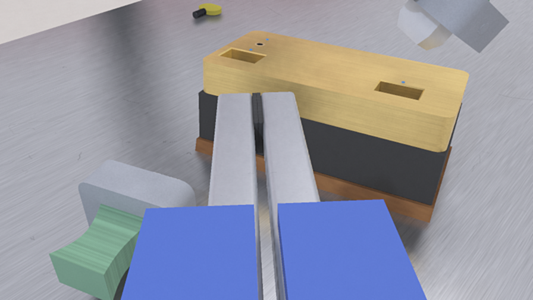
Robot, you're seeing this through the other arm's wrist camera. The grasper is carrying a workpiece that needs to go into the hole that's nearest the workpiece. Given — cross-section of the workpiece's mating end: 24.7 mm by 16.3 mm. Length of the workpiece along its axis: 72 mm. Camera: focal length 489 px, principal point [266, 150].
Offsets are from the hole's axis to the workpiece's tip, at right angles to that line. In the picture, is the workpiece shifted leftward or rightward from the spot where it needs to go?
It's shifted rightward.
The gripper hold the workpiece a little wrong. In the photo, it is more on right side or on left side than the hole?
Right side
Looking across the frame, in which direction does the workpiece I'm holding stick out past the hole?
To the right.
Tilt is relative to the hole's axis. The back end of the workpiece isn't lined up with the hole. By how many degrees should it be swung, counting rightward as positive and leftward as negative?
-30°
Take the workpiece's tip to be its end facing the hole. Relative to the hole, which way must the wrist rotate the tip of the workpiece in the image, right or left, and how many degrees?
Right, 30 degrees
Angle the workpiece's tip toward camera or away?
away
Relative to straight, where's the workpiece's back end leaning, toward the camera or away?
It's leaning away from the camera.
